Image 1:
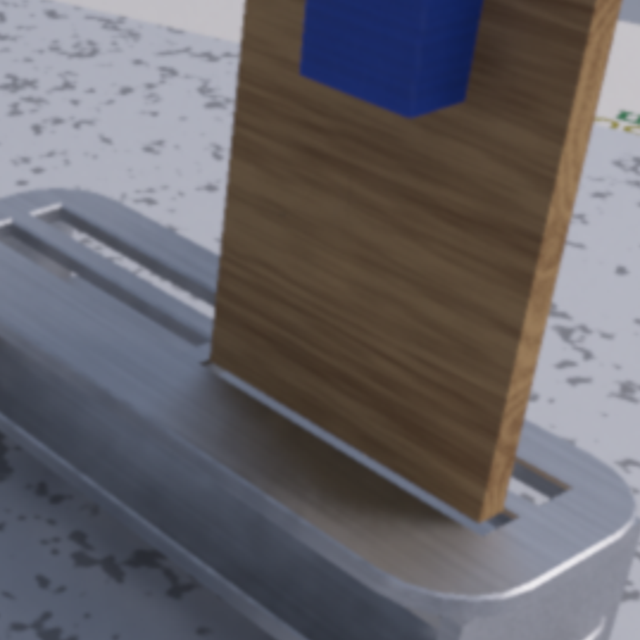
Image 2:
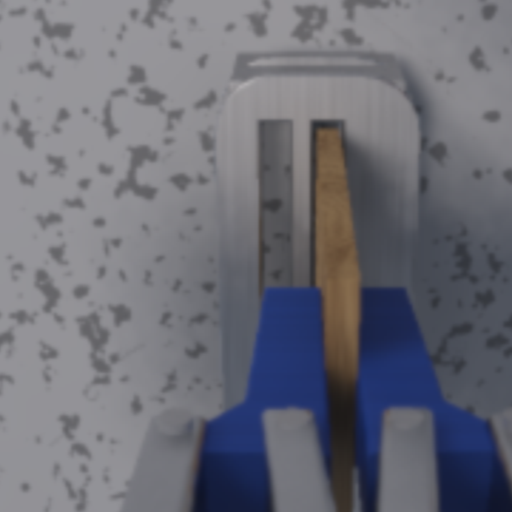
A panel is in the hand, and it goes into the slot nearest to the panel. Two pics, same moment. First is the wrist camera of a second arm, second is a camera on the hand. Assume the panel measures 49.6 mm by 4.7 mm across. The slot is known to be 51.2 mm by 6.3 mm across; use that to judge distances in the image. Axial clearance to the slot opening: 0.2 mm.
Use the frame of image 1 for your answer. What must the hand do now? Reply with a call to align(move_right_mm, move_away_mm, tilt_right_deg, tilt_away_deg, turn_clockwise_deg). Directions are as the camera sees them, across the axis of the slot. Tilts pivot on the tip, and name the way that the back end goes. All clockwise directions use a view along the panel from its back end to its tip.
align(0.4, -0.3, 0, 0, 0)
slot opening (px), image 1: x=347, y=434
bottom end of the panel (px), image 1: x=345, y=431
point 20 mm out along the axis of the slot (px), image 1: x=368, y=305
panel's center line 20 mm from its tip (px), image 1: x=365, y=302
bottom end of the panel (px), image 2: x=326, y=239
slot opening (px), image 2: x=326, y=237
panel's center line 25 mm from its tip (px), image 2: x=330, y=286
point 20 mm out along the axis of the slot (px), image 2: x=329, y=273
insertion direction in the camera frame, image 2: [0.00, -0.40, 0.92]
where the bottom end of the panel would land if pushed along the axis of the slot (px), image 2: x=326, y=239
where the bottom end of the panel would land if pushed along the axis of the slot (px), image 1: x=344, y=432
